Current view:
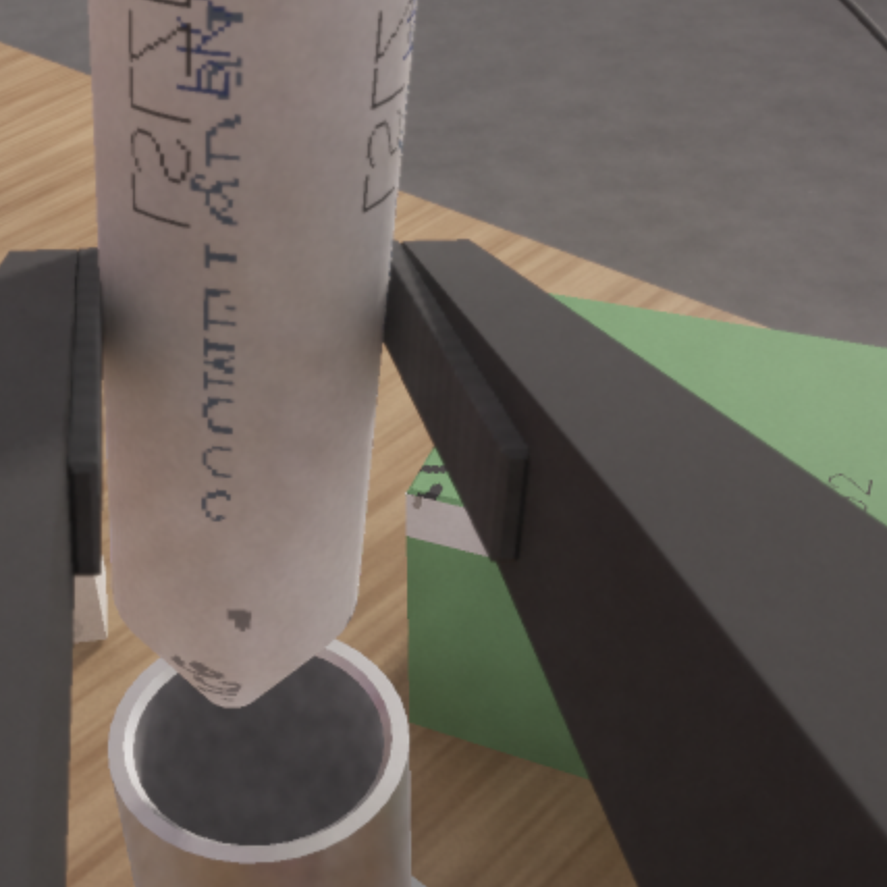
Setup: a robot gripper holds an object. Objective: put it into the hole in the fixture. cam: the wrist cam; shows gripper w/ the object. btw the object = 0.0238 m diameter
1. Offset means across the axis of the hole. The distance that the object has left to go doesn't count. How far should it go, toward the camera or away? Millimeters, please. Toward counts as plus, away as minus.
+1.3 mm
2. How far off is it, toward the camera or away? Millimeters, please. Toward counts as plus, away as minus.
-1.3 mm
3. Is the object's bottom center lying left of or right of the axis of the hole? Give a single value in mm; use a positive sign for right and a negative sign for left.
-2.0
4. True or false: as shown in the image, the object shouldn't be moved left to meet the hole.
True
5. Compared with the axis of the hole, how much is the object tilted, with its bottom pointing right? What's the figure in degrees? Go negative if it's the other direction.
-6
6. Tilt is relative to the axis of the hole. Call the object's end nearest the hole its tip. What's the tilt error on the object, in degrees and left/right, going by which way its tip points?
6° left
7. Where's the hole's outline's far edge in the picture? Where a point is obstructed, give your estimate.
(245, 642)
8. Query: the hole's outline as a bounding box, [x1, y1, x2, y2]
[132, 641, 383, 839]
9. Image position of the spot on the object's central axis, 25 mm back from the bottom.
(237, 495)
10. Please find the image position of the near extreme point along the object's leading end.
(234, 707)
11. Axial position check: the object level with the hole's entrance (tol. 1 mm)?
no
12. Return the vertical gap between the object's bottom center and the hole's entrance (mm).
6.2
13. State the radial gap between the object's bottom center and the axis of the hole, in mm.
2.4
